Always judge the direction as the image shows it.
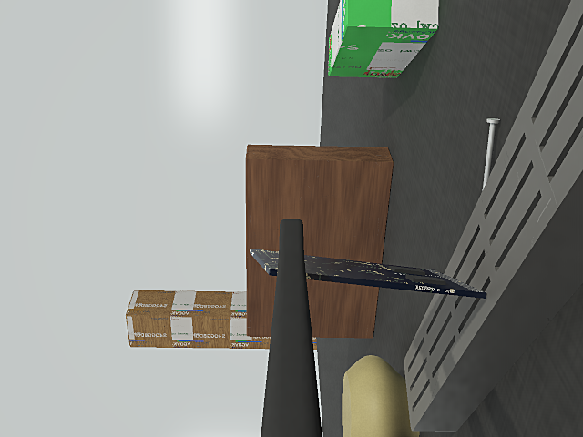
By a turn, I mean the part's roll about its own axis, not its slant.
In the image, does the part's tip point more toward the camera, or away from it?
away

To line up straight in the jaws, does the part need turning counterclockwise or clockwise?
clockwise

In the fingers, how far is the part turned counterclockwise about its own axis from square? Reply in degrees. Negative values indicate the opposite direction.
22
